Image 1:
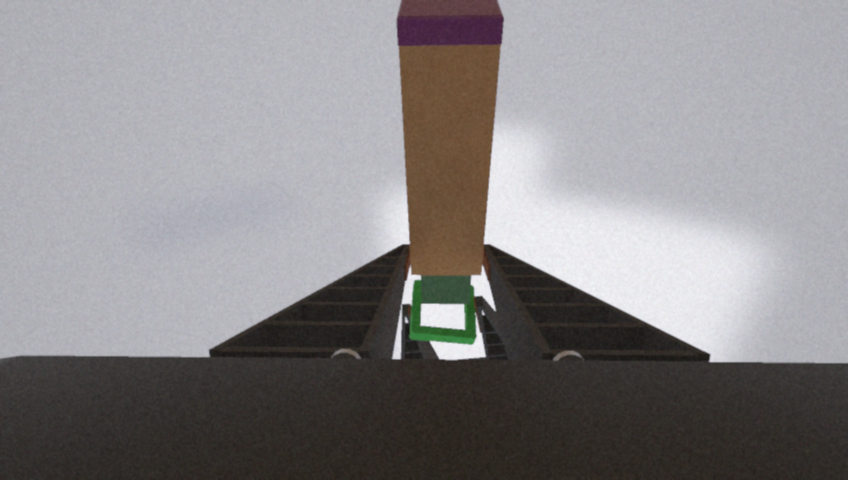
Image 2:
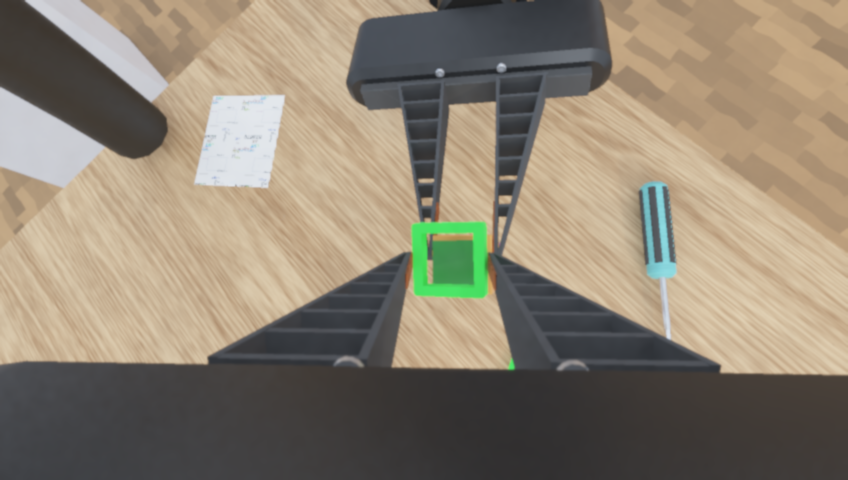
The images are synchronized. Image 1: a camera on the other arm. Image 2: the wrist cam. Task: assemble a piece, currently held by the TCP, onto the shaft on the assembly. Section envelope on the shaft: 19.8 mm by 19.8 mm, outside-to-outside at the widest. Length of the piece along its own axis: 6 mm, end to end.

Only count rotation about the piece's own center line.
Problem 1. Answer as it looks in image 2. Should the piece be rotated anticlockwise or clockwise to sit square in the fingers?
clockwise

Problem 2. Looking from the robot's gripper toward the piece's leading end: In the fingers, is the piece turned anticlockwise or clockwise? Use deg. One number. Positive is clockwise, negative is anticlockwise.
-2.2
